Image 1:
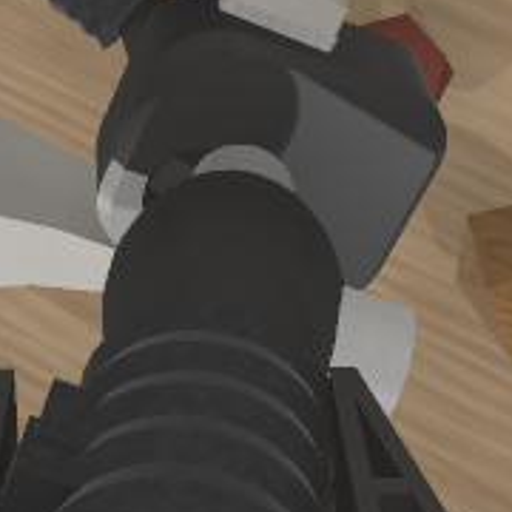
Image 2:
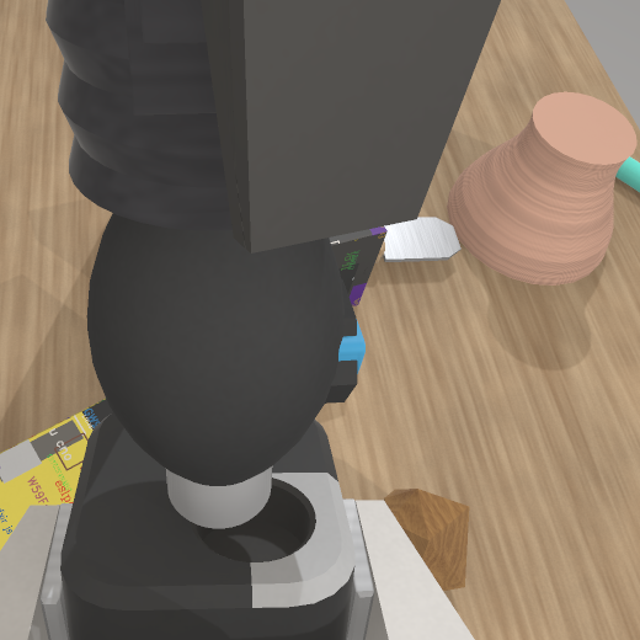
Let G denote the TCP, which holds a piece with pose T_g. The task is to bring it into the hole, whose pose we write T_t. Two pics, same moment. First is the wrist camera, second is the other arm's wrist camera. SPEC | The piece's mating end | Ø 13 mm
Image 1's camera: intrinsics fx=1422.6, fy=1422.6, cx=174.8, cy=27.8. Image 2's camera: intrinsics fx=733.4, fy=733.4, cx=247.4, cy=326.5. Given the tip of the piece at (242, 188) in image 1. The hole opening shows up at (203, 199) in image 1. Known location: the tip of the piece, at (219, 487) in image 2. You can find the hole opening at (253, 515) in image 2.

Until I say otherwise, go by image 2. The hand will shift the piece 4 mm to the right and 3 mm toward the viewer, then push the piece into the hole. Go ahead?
Not yet. Swing the piece's rear end 11° away from the viewer, pivoting on its tip. Then make that move, and slide it straight in.

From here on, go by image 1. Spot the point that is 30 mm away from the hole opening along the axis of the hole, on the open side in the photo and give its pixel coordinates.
(222, 356)

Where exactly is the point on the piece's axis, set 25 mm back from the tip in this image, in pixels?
(224, 298)

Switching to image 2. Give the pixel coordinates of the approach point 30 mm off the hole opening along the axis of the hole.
(260, 295)

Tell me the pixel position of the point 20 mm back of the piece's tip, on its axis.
(217, 369)

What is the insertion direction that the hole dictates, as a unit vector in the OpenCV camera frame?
[-0.02, 0.89, 0.46]

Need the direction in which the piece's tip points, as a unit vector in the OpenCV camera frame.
[-0.01, 0.78, 0.63]

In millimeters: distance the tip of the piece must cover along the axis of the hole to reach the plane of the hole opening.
2 mm

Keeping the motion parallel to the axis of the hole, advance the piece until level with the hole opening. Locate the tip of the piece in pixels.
(219, 497)

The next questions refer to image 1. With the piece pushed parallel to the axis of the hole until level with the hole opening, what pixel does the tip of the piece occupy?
(241, 181)
